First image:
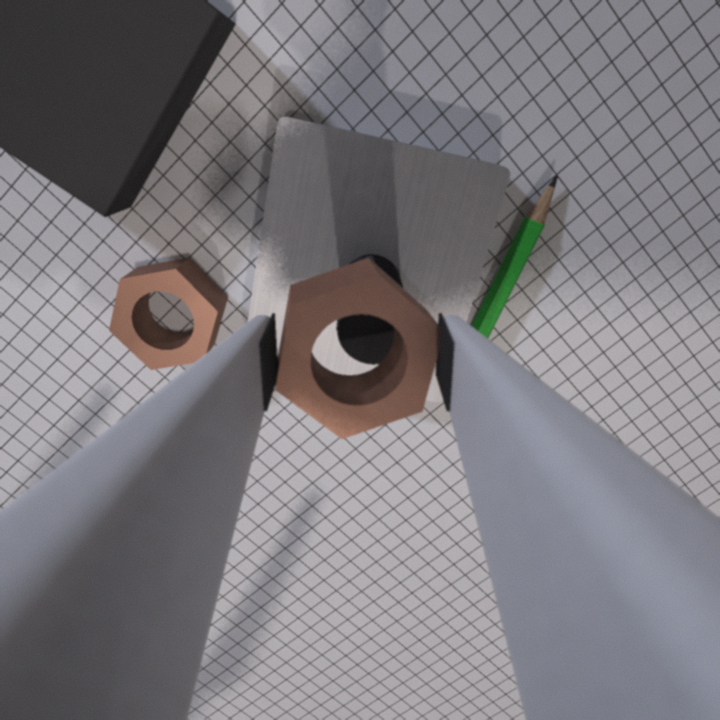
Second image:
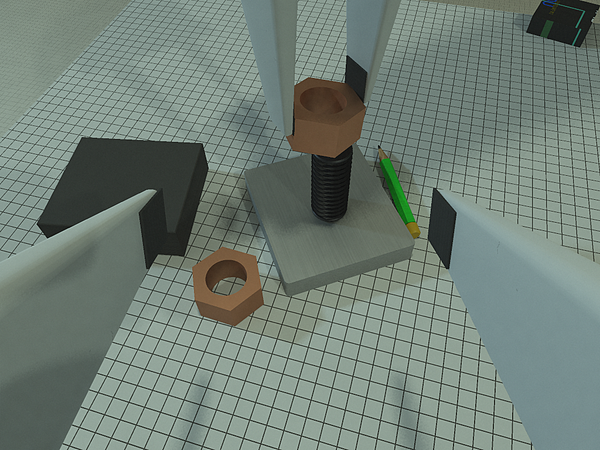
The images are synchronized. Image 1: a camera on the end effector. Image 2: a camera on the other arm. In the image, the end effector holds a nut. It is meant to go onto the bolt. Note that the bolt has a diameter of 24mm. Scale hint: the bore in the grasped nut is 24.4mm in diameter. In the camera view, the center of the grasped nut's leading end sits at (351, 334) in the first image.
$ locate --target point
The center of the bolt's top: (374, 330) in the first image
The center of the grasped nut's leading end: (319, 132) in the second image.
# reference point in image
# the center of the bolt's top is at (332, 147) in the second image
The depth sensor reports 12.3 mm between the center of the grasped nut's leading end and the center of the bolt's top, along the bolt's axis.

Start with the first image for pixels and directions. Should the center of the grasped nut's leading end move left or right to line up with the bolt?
Right

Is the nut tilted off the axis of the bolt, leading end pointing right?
No

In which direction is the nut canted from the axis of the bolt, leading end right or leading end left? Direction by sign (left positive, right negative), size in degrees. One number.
6

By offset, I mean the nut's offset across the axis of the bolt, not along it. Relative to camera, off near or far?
Near
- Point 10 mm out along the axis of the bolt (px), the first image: (375, 342)
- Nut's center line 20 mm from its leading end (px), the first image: (359, 360)
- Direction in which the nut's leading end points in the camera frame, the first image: [-0.11, -0.36, 0.93]
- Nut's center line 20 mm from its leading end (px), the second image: (323, 101)
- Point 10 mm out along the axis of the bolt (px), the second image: (333, 134)
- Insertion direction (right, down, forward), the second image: [0.02, 0.60, 0.80]
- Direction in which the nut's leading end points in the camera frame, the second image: [-0.06, 0.66, 0.75]
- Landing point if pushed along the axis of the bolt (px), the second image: (319, 148)
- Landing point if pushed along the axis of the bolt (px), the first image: (351, 320)
